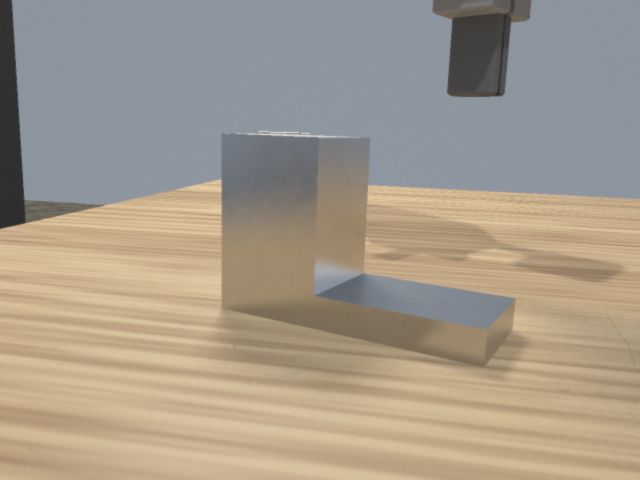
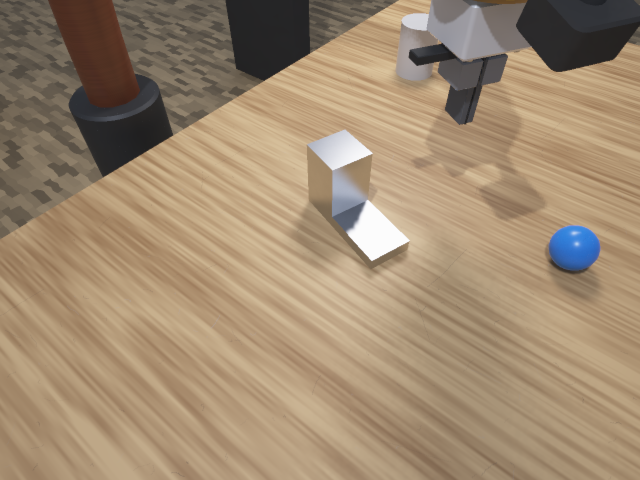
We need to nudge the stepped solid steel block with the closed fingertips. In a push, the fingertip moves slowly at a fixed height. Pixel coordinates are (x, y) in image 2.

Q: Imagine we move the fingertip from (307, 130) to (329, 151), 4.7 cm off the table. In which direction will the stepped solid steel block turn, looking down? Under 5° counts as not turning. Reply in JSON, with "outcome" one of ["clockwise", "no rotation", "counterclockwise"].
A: {"outcome": "no rotation"}

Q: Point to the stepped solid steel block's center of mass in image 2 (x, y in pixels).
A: (344, 189)
